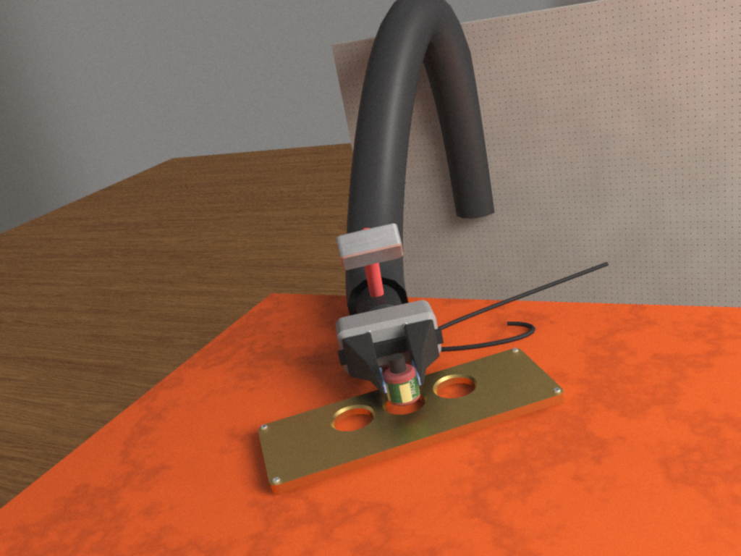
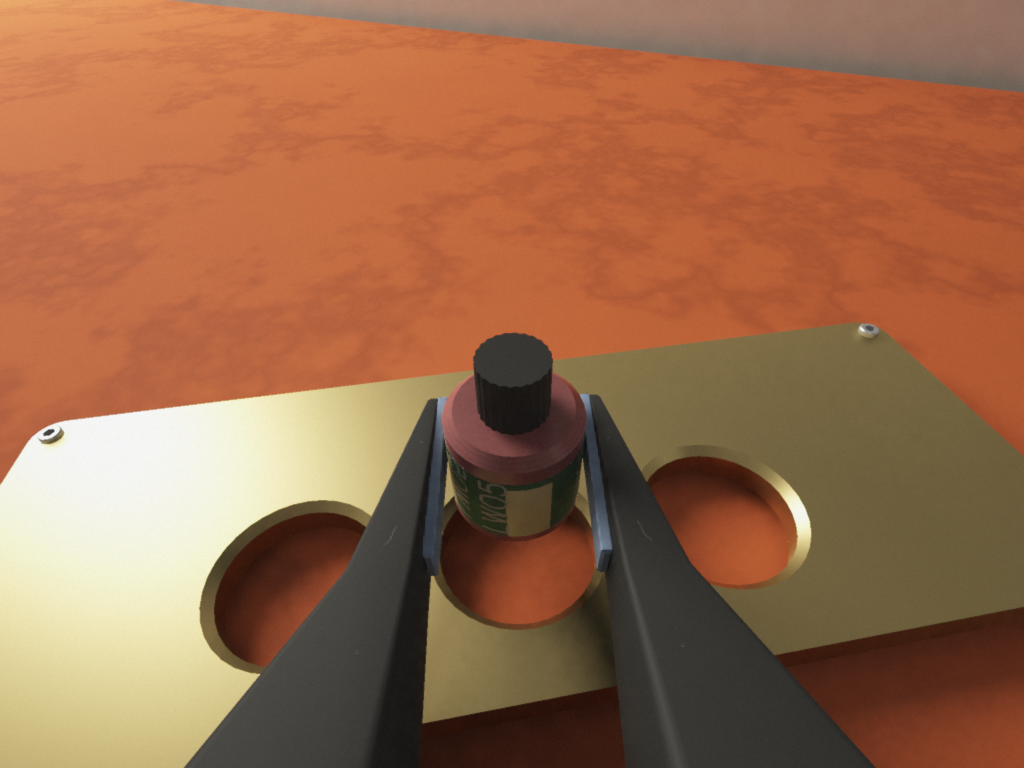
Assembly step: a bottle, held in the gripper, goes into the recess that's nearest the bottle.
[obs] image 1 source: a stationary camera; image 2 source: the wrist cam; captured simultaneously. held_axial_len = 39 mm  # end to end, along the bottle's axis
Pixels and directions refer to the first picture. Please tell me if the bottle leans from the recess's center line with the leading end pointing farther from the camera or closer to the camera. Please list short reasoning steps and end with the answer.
Leading end at (404, 399)
30 mm back along its center line: (398, 367)
If it were straight, that would be at (398, 368)
The difference has a component of 1.1 px farther from the camera
At about 0.6 px/mm, that's 1.1 / 0.6 = 1.8 mm
Its rear end leans asin(1.8 / 30) = 3° that way, so its leading end points closer to the camera
So: Closer

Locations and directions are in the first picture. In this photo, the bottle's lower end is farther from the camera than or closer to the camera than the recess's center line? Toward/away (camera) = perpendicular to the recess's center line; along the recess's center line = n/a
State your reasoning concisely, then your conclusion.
The first picture: leading end at (404, 399), recess at (404, 401)
The second picture: leading end at (515, 490), recess at (517, 541)
Let g be the gap along the axis, d the offset away from the first picture's camera, and s the offset to the right in the first picture
s ≈ 0.5 mm
In the first picture it looks 1.8 mm out along the axis: 0.85 g + 0.53 d = 1.8
In the second picture it looks 10.7 mm out along the axis: 0.53 g - 0.85 d + 0.03 s = 10.7
Solving: g = 7.2 mm, d = -8.1 mm
So: Closer
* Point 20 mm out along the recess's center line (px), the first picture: (400, 381)
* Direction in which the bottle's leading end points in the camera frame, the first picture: [0.19, 0.93, 0.32]
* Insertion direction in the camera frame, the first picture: [0.19, 0.91, 0.37]
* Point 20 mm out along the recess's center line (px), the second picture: (516, 483)
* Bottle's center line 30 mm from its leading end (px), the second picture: (513, 396)
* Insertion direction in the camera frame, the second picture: [0.02, 0.74, 0.67]
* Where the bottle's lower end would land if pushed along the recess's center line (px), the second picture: (516, 509)
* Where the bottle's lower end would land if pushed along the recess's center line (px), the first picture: (406, 406)
